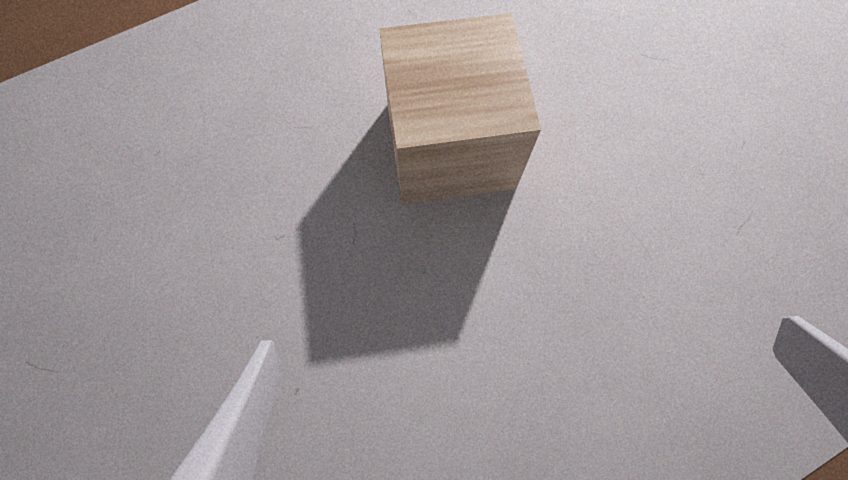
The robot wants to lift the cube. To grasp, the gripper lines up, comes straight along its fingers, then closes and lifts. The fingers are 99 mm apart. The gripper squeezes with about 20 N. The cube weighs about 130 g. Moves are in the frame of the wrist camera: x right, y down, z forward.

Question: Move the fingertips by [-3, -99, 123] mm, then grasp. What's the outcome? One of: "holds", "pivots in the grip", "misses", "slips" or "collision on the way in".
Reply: misses

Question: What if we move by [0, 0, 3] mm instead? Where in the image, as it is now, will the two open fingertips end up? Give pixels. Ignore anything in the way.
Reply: [281, 353] and [767, 331]

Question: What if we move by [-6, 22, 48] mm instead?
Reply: [302, 396] and [645, 380]

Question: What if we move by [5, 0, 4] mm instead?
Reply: [308, 352] and [788, 330]
